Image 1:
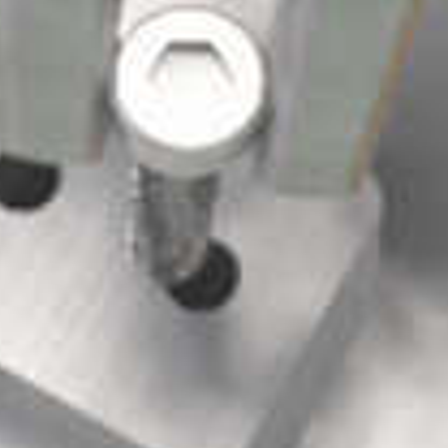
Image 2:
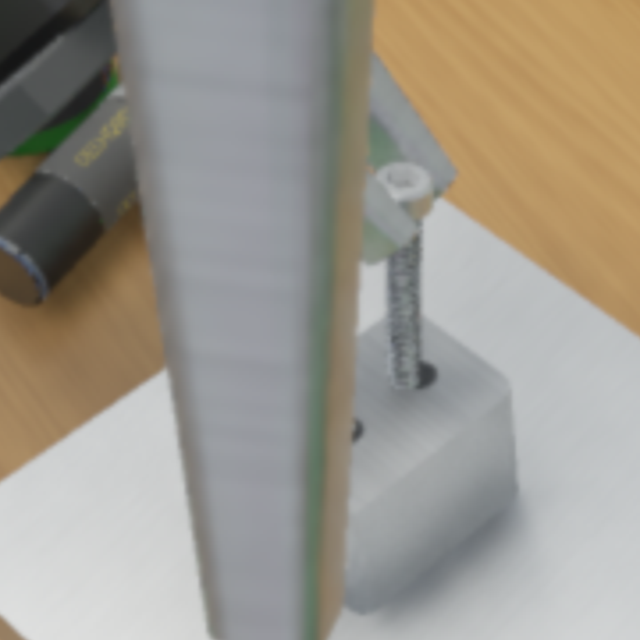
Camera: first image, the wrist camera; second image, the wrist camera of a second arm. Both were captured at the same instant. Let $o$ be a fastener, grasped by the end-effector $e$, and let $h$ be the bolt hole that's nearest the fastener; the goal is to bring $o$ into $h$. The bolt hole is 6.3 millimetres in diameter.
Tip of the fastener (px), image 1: (167, 248)
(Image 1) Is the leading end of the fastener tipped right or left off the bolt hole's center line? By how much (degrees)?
Left, 6°
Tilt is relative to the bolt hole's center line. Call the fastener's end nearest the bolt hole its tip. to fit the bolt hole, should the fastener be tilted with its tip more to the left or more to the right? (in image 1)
right
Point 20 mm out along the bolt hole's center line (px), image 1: (178, 195)
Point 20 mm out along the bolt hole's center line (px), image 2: (408, 294)
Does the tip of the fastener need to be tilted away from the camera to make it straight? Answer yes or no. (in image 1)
no
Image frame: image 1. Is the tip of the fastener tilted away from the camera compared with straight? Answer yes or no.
yes
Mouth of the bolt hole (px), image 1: (201, 274)
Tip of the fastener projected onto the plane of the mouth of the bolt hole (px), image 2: (405, 384)
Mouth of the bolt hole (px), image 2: (419, 374)
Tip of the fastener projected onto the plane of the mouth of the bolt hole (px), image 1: (169, 254)
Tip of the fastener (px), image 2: (404, 378)
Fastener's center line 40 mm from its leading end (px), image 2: (403, 187)
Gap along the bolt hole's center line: 1.5 mm
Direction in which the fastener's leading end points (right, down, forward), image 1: [-0.07, 0.32, 0.95]
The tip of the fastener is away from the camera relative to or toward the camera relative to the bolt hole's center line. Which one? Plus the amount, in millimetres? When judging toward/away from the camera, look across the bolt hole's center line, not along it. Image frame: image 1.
Away, 2.5 mm
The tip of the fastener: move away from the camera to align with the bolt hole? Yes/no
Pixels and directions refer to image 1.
No
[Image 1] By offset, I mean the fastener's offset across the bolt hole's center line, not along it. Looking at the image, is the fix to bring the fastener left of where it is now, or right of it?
The fix is to bring it right.
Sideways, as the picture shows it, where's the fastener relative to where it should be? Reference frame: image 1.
Too far left
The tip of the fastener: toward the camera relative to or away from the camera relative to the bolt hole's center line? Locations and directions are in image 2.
Toward
